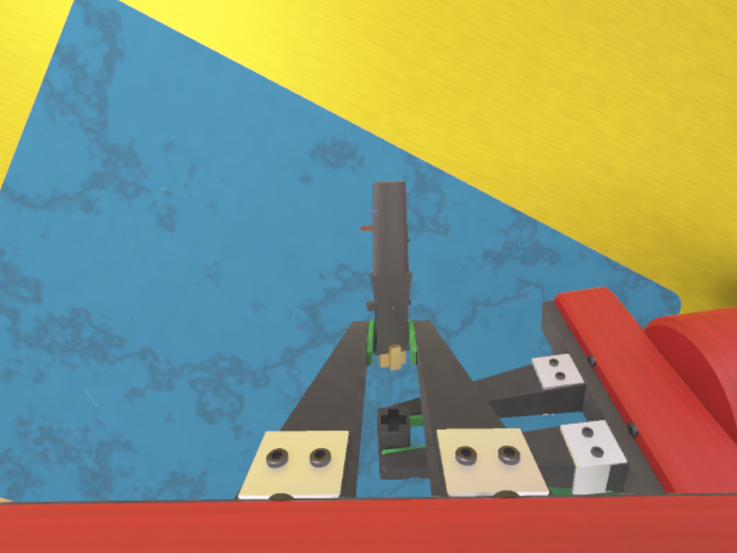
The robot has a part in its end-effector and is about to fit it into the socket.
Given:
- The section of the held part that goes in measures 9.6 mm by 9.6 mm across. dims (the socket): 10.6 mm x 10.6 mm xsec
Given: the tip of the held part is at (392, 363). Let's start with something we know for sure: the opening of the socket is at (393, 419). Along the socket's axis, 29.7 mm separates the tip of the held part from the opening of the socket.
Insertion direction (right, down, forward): [0.02, 0.83, 0.56]
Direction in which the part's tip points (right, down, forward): [0.01, 0.94, 0.33]
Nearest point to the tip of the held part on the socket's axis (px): (392, 367)
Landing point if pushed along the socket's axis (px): (393, 415)
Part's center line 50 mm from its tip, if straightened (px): (388, 242)
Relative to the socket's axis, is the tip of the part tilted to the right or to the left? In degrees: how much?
Left, 1°
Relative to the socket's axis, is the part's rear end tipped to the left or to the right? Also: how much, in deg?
Right, 1°
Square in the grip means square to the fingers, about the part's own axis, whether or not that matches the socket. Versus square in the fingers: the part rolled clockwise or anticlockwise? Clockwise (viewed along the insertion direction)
Anticlockwise
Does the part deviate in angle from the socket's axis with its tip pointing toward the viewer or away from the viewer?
Toward
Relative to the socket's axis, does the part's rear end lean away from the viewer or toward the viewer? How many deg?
Away, 15°
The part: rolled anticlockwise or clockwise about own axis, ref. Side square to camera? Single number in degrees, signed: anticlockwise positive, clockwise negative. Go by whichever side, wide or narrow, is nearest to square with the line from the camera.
+17
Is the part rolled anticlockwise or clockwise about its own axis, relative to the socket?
Anticlockwise
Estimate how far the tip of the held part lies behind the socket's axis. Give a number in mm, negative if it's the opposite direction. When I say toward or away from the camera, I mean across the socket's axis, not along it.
+2
